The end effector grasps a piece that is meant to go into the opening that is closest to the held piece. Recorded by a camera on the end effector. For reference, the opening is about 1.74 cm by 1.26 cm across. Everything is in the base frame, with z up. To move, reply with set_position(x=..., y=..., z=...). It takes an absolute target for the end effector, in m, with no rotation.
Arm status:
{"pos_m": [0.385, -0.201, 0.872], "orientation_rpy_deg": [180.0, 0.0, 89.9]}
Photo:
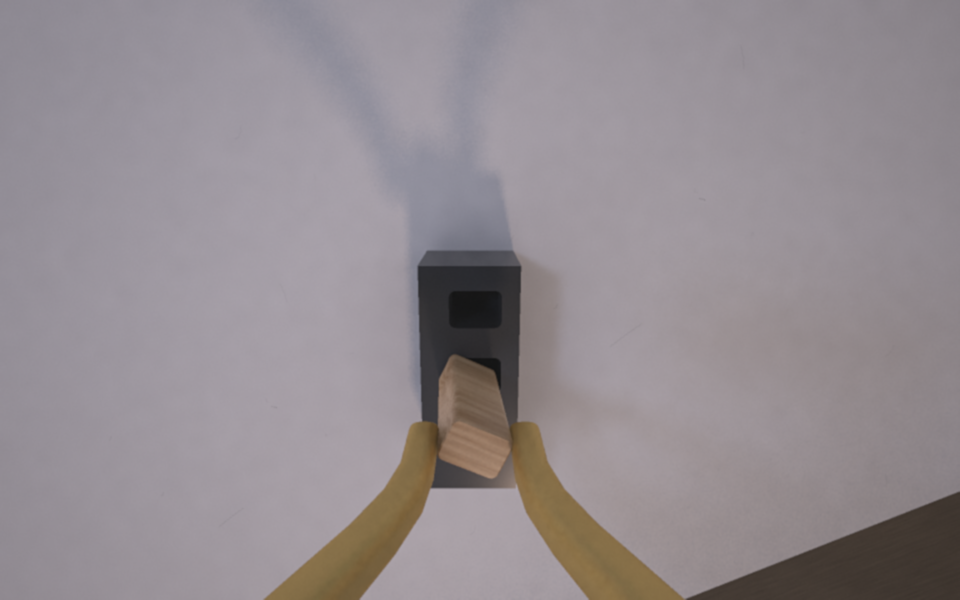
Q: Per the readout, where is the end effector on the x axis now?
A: 0.385
